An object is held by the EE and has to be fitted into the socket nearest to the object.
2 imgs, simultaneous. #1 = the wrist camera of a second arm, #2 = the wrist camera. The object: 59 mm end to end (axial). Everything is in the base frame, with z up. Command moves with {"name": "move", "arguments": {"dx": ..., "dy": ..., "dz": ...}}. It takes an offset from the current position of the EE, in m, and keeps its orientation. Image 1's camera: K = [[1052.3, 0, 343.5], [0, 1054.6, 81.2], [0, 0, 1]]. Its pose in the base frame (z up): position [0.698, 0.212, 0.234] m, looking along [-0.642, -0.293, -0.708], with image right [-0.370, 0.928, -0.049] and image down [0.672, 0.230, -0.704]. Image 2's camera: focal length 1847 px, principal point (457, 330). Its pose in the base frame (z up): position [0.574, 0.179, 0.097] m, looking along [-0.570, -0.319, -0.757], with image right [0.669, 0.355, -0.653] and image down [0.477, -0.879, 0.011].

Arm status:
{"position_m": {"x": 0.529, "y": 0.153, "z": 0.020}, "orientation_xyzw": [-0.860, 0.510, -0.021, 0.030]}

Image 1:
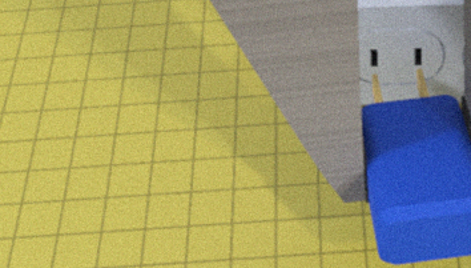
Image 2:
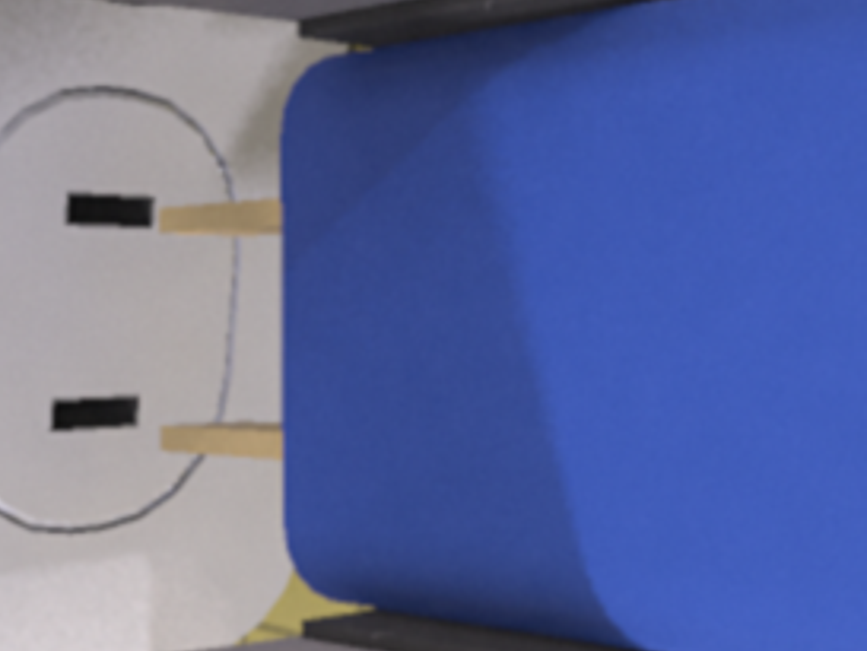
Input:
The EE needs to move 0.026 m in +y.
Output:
{"name": "move", "arguments": {"dx": 0.000, "dy": 0.026, "dz": 0.000}}
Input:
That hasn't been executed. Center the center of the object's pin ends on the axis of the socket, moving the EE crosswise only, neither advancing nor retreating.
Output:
{"name": "move", "arguments": {"dx": 0.000, "dy": 0.000, "dz": 0.001}}
